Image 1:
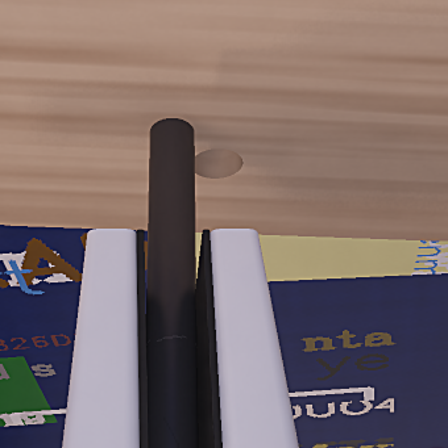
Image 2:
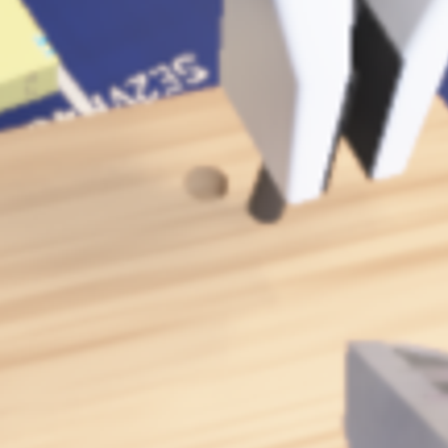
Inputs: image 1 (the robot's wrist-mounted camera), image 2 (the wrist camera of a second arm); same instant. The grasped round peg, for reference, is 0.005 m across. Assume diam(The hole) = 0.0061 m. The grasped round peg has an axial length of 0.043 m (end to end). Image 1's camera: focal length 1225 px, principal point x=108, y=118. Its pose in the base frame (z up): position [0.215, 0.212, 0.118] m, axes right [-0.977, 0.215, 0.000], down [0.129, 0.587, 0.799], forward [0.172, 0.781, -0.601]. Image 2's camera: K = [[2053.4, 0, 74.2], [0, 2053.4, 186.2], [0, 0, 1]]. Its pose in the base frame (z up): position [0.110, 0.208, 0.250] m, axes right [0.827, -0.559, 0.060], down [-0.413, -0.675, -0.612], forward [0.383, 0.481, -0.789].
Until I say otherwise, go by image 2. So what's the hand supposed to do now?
Swing the grasped round peg's rear end 4 deg left and 3 deg away from the camera, pivoting on its leading end. Shift the grasped round peg 8 mm left and 3 mm away from the camera. Then push it straight in.
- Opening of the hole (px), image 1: x=216, y=163
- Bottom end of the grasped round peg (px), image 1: x=172, y=132
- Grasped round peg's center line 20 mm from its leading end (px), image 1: x=171, y=282
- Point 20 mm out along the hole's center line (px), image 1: x=226, y=317
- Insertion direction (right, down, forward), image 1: [0.00, -0.80, 0.60]
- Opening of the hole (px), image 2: x=206, y=183
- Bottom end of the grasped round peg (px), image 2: x=265, y=208
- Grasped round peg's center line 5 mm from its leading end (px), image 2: x=272, y=187
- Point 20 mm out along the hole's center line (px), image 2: x=223, y=84
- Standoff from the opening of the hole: 0 mm
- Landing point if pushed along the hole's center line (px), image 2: x=264, y=210
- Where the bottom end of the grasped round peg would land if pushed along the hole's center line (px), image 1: x=171, y=130

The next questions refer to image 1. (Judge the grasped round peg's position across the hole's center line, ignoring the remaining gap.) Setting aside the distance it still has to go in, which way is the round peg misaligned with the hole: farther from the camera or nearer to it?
Nearer

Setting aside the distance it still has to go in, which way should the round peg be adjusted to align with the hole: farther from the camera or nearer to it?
Farther
